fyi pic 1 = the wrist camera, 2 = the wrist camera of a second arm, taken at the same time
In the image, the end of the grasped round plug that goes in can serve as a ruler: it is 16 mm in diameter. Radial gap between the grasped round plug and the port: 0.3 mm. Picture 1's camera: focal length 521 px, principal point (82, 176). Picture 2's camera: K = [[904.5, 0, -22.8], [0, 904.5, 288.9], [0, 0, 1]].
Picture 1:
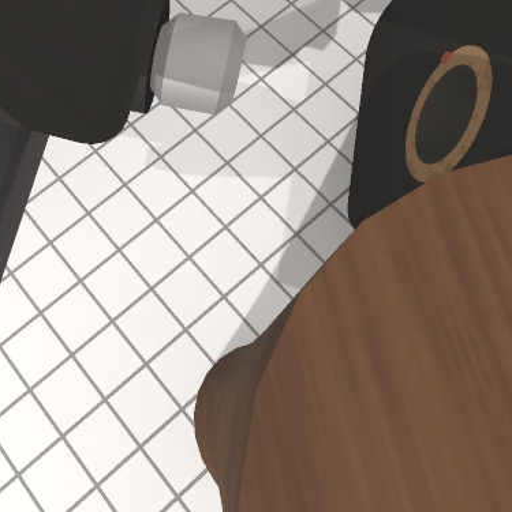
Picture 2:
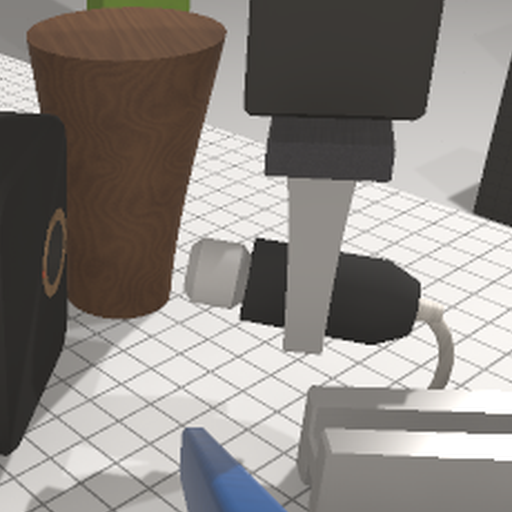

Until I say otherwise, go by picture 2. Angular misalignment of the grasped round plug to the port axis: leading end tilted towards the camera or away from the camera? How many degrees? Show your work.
If it were straight, the grasped round plug would be seen about 85° from end-on
It's seen about 87° from end-on
Its tail end leans 87 - 85 = 2° away from the camera, so its leading end points towards the camera
Answer: Towards, 2 degrees
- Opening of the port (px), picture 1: (443, 115)
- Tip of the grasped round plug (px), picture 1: (238, 71)
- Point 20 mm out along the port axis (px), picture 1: (317, 88)
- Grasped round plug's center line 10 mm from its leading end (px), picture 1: (180, 61)
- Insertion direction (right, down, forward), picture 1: [0.96, 0.24, -0.13]
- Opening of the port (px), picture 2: (55, 252)
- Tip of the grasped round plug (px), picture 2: (187, 267)
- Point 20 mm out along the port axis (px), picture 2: (133, 261)
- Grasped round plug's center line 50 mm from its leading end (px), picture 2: (409, 308)
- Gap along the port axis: 33.1 mm
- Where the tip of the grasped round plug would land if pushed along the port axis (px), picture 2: (55, 252)
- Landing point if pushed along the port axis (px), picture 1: (443, 115)
